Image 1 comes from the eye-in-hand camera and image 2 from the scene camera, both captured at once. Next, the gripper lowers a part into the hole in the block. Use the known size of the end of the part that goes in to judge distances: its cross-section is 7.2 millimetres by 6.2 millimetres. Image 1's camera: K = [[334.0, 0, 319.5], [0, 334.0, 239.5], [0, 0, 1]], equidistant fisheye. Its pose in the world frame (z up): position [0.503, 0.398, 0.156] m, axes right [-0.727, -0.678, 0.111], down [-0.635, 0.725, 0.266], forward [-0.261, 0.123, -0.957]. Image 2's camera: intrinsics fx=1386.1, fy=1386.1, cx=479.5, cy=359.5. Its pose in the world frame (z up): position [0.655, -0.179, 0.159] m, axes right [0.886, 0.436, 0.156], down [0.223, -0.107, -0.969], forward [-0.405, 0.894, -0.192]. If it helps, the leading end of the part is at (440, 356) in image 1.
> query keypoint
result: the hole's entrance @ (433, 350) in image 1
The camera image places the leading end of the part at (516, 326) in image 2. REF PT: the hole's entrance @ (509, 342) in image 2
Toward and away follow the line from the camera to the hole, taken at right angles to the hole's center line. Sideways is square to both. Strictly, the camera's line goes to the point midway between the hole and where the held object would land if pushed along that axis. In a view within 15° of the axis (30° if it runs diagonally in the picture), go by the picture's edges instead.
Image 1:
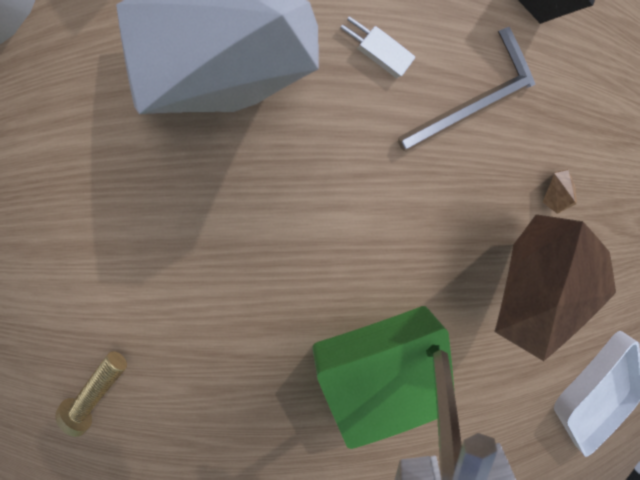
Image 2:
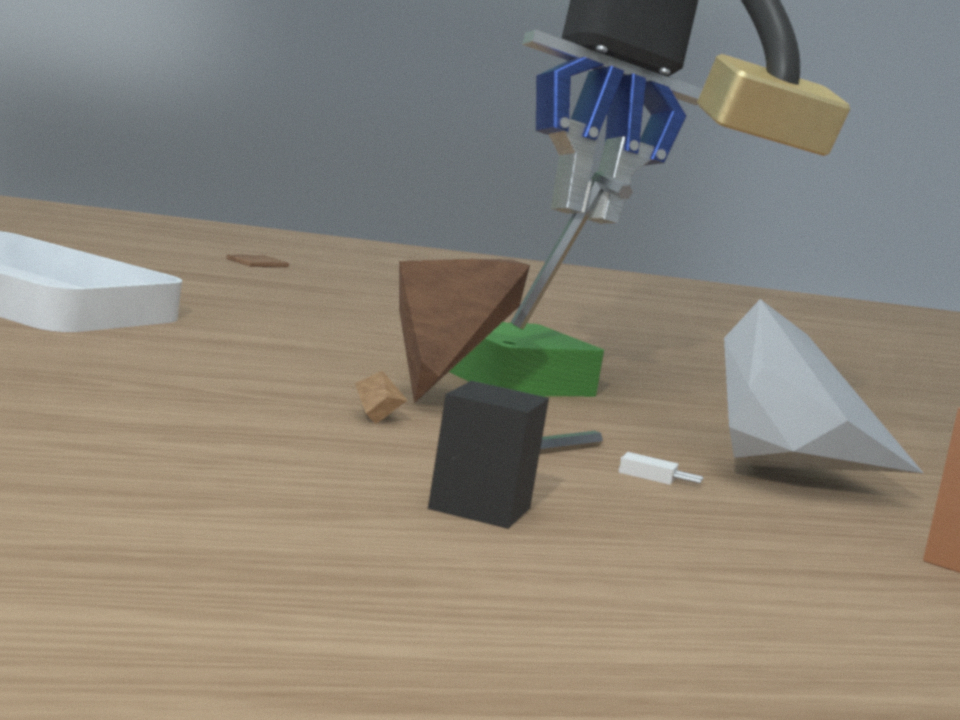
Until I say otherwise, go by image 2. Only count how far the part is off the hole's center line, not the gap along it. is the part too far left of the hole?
no

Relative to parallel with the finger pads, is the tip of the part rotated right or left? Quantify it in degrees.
12° left

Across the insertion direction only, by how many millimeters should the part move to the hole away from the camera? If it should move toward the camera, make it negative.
+2.6 mm

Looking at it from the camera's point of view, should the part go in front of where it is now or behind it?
behind

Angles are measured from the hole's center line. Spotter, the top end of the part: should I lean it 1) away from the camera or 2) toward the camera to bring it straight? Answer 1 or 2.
2

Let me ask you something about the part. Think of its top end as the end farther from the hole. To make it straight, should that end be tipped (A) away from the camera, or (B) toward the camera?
B

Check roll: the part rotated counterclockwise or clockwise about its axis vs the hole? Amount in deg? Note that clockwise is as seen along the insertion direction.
13° clockwise

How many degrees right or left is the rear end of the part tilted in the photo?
21° right.

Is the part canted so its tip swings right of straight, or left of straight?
Left

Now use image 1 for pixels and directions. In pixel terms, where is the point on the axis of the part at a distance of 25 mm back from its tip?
(444, 391)

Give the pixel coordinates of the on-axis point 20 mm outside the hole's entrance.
(452, 377)

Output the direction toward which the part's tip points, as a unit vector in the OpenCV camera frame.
[0.25, -0.20, 0.95]

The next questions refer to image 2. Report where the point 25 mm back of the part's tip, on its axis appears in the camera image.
(543, 280)

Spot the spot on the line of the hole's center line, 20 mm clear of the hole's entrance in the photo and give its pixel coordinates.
(516, 301)

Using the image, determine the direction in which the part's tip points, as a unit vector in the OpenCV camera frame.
[-0.50, 0.86, 0.12]

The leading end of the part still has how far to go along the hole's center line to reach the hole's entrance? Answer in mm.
8.8 mm

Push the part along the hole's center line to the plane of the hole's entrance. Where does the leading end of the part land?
(513, 344)

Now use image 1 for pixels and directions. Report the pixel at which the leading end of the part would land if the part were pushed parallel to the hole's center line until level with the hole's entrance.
(432, 345)
